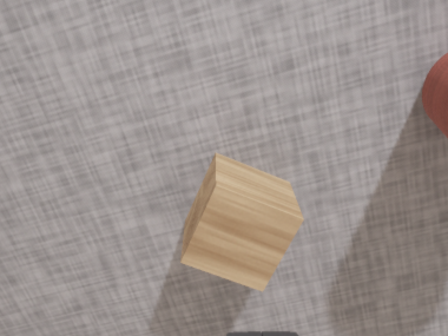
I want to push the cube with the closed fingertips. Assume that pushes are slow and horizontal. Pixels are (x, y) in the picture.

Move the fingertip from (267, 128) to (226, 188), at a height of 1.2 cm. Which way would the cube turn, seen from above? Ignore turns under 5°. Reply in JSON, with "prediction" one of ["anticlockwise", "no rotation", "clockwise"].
{"prediction": "anticlockwise"}
